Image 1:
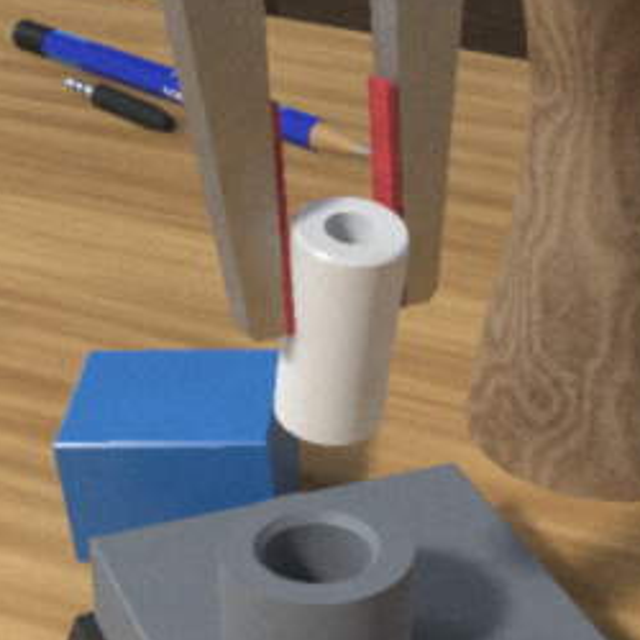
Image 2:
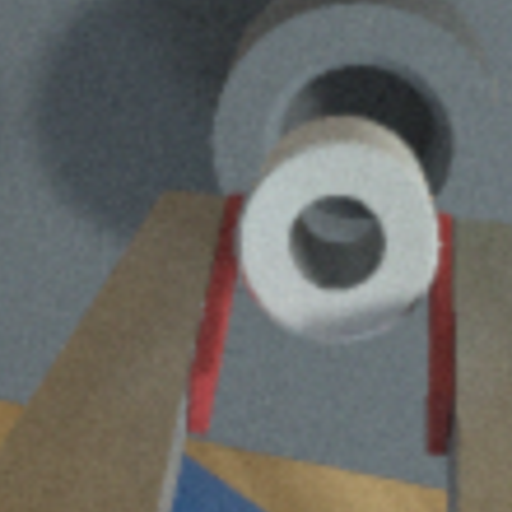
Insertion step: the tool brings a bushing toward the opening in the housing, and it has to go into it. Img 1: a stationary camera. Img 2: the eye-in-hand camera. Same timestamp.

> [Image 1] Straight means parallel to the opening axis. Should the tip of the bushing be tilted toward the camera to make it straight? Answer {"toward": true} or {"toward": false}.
{"toward": true}
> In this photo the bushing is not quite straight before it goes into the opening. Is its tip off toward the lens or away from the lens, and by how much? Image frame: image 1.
Away from the lens, 9°
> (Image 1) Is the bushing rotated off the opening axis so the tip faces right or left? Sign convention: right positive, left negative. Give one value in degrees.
-5
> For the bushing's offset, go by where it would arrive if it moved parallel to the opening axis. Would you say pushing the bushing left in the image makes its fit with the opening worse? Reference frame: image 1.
No
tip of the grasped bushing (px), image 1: (329, 409)
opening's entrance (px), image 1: (317, 546)
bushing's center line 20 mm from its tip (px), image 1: (343, 299)
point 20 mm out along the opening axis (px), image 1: (318, 435)
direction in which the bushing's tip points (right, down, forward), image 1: [-0.19, 0.71, 0.68]
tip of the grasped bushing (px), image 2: (340, 201)
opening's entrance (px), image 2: (358, 146)
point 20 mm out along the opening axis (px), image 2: (354, 199)
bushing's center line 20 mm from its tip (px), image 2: (338, 226)
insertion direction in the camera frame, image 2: [-0.04, -0.27, 0.96]
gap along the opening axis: 24.5 mm
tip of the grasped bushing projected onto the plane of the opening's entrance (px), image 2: (346, 136)
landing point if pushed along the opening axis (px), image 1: (327, 546)
